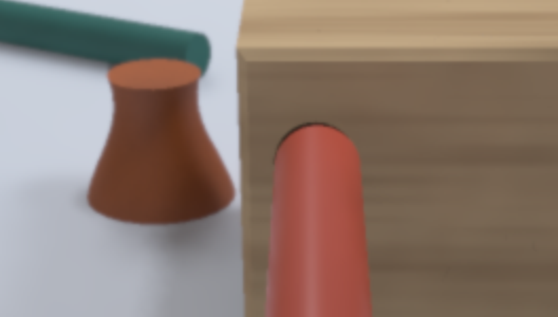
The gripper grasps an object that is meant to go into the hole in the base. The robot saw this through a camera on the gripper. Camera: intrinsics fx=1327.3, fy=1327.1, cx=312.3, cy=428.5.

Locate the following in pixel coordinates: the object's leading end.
[317, 167]
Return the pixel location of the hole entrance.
[315, 161]
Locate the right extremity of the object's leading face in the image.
[360, 166]
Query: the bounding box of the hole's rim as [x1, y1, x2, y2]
[274, 122, 356, 200]
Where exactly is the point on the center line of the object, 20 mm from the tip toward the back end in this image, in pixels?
[317, 219]
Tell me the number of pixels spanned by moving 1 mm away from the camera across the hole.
5.7
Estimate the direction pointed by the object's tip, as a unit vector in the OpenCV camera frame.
[0.00, -0.54, 0.84]
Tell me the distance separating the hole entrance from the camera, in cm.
22.6 cm
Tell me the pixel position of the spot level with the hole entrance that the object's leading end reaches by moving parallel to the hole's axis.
[317, 141]
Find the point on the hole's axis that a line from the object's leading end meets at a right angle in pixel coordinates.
[315, 188]
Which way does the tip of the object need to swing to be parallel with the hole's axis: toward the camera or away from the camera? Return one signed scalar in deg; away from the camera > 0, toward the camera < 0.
0
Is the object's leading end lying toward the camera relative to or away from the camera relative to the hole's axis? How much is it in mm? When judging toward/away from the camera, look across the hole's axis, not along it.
3.6 mm toward
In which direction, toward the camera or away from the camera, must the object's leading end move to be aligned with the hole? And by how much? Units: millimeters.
3.6 mm away
